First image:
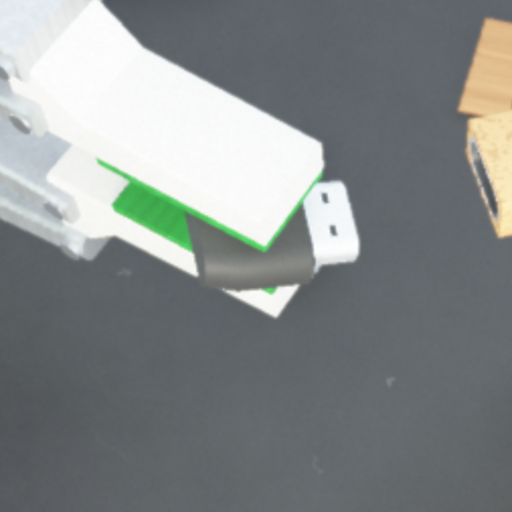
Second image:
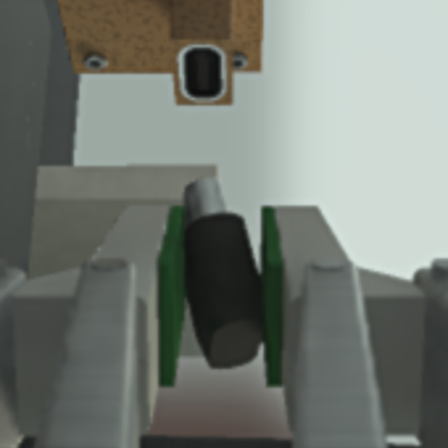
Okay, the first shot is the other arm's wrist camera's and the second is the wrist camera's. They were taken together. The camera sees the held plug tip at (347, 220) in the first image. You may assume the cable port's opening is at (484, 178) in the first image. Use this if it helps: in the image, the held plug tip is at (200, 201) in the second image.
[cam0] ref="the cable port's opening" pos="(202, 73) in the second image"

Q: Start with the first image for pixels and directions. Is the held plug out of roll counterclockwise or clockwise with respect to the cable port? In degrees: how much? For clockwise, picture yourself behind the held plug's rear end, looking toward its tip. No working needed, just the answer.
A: 6.4 degrees clockwise
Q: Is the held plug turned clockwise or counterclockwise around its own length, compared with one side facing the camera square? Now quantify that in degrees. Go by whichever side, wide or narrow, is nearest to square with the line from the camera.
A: 27.1 degrees counterclockwise
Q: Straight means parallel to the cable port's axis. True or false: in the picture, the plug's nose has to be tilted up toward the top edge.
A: True
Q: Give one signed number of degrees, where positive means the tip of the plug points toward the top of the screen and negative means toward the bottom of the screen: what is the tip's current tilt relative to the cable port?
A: -7.7
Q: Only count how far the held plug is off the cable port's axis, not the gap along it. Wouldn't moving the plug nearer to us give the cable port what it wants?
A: No
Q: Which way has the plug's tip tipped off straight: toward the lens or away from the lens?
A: Away from the lens, by 10.4°.
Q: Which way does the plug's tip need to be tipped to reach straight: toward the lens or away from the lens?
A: Toward the lens, by 10.4°.
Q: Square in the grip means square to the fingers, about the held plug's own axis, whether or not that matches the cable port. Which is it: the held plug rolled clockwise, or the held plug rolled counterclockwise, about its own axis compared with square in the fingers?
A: Clockwise
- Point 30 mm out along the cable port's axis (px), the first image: (327, 217)
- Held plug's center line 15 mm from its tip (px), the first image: (267, 228)
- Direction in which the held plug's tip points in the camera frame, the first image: [0.93, -0.12, 0.34]
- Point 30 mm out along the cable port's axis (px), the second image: (200, 213)
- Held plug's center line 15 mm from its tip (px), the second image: (218, 275)
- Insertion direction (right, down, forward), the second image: [0.00, -0.87, 0.49]
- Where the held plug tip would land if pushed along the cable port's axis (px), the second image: (202, 79)
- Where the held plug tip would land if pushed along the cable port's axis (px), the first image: (487, 186)
